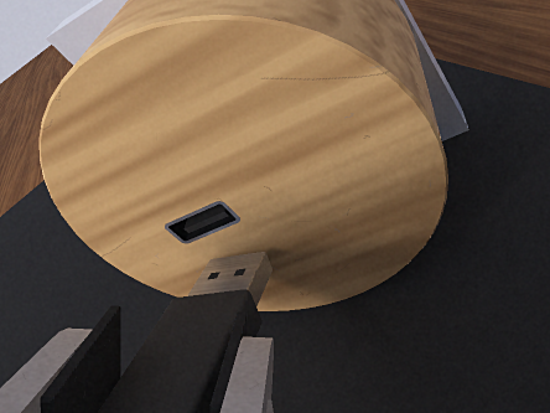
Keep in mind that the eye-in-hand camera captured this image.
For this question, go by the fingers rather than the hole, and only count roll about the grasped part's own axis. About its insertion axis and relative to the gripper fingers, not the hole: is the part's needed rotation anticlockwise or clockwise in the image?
clockwise
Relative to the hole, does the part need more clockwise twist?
No.
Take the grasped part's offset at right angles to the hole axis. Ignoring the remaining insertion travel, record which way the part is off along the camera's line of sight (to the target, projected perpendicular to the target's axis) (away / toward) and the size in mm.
Away, 8 mm
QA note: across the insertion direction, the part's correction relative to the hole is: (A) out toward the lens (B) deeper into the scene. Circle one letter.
A
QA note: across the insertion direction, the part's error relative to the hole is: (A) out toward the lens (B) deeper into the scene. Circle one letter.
B
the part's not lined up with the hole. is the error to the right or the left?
to the right
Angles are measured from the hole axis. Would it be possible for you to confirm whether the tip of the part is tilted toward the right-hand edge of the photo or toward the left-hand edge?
It is tilted toward the right-hand edge.
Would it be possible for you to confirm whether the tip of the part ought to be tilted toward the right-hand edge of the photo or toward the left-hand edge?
It ought to be tilted toward the left-hand edge.
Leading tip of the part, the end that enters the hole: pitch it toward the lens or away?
Toward the lens
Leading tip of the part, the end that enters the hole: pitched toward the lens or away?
Away
